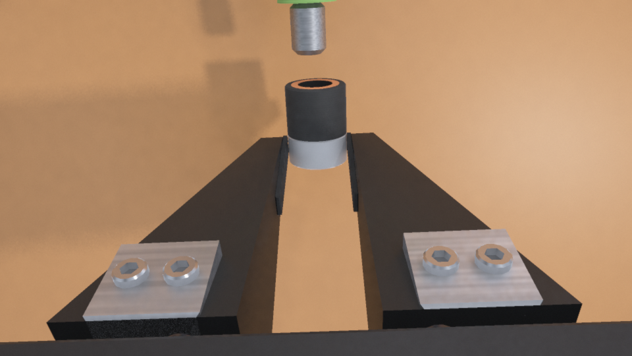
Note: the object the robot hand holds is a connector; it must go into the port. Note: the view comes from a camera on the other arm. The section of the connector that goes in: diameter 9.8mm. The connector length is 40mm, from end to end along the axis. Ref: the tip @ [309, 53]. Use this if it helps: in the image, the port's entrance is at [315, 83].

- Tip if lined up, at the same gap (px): [313, 52]
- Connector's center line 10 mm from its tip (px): [307, 16]
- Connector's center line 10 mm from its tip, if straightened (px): [307, 16]
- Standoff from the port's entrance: 0.91 cm
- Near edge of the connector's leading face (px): [309, 55]
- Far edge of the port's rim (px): [314, 80]
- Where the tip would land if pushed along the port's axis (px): [310, 85]
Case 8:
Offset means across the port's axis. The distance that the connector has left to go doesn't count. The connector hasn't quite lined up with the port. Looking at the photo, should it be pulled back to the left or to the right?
It should be pulled back to the right.
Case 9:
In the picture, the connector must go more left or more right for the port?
More right
